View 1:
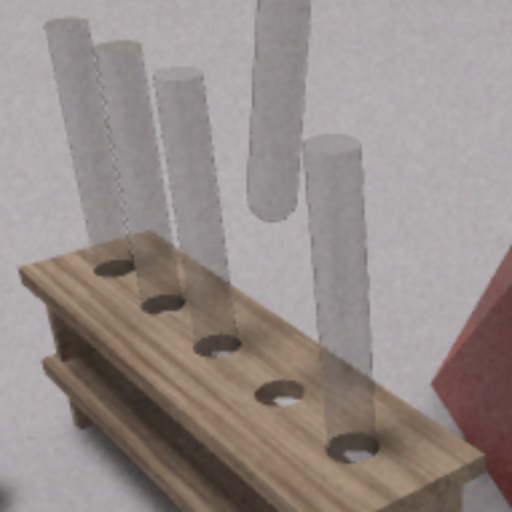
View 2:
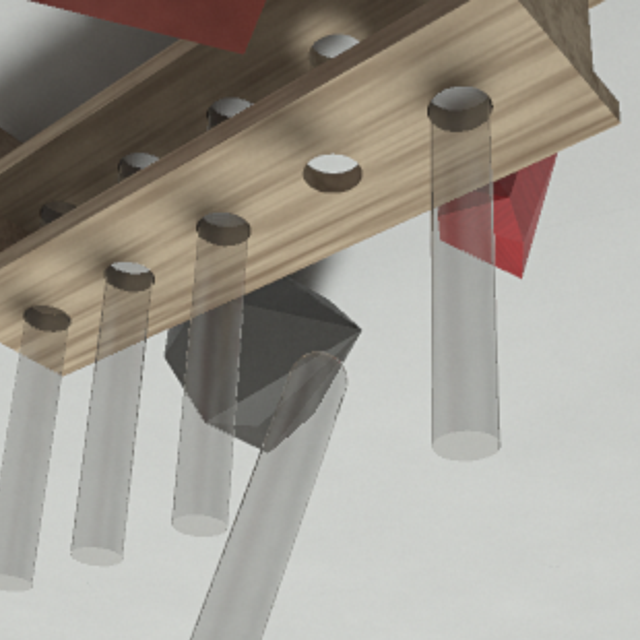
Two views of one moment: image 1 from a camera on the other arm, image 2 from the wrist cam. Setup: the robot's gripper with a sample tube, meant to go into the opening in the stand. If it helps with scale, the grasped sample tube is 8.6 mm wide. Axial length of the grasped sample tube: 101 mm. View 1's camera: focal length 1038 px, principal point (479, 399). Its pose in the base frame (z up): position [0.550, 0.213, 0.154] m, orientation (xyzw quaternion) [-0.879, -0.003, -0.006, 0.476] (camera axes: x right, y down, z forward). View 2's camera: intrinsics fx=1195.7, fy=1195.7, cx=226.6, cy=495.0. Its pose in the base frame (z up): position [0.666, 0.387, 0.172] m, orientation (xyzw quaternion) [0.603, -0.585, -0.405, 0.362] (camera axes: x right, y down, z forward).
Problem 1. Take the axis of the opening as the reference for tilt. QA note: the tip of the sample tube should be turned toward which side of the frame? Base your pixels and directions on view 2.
Left
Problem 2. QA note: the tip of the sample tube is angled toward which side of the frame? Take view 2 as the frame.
Right
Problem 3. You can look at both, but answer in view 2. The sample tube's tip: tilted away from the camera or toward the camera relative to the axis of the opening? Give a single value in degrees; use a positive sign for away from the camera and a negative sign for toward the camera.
7
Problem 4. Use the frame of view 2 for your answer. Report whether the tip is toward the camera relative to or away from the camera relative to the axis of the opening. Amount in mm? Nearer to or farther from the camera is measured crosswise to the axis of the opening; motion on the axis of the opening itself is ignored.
1.7 mm toward
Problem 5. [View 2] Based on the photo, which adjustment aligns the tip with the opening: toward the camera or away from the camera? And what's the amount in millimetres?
1.7 mm away
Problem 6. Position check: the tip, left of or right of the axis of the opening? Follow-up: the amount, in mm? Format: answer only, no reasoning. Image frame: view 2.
0.0 mm
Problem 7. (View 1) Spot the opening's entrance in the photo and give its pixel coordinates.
(279, 393)
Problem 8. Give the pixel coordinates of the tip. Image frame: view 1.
(270, 221)
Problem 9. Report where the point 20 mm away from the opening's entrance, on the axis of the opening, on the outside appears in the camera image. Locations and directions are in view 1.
(269, 300)
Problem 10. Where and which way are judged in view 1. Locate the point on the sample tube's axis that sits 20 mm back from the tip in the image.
(278, 102)
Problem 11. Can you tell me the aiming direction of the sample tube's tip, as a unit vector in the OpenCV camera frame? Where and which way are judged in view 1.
[-0.13, 0.94, 0.32]
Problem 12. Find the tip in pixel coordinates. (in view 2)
(325, 359)
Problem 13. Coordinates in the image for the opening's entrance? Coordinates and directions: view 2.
(332, 174)
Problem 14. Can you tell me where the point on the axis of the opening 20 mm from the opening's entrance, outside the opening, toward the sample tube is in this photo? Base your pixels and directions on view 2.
(328, 278)
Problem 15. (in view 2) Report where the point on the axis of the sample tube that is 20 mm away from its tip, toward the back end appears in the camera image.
(286, 469)
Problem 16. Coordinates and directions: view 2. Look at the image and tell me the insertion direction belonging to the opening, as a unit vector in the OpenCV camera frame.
[0.07, -0.91, 0.41]
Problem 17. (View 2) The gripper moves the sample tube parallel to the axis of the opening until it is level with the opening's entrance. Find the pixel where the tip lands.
(332, 167)
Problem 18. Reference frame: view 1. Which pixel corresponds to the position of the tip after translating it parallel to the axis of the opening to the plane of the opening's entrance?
(288, 392)
